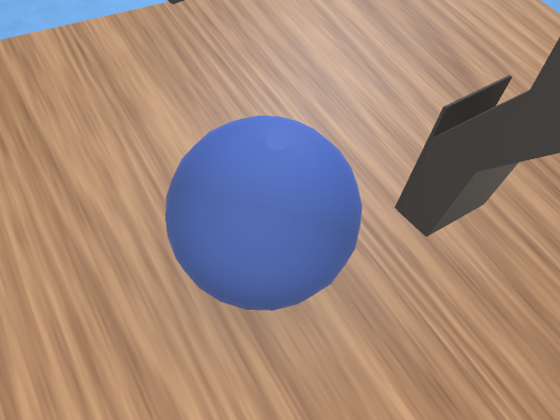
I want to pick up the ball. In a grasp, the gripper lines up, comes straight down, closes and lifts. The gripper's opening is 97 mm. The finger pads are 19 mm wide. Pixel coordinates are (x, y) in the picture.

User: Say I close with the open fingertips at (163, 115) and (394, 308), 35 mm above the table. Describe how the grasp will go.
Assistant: It's held firmly, and lifts cleanly.
